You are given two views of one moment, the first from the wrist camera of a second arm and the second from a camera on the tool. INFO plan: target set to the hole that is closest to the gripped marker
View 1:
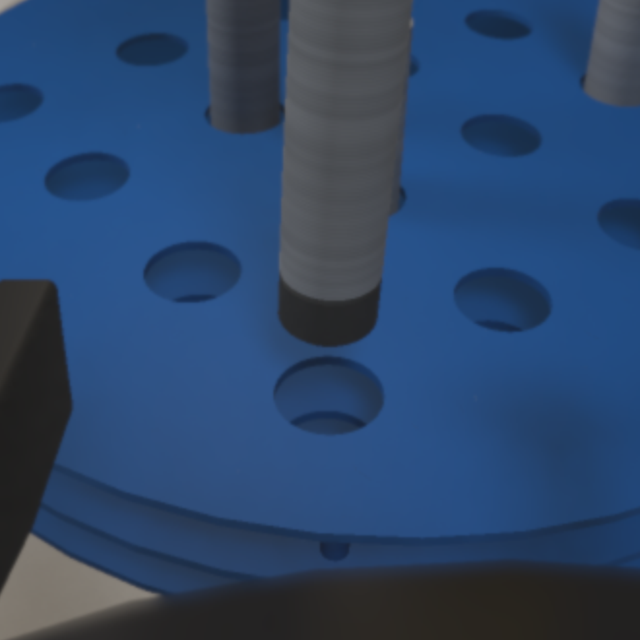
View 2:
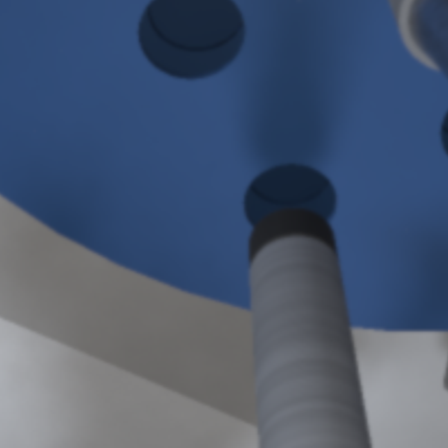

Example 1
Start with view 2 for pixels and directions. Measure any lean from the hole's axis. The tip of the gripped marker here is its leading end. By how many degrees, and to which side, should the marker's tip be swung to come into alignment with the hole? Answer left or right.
2 degrees, right

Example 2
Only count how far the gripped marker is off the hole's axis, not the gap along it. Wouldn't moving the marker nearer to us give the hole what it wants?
No

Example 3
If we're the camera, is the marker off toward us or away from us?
toward us

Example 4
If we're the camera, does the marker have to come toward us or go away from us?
away from us
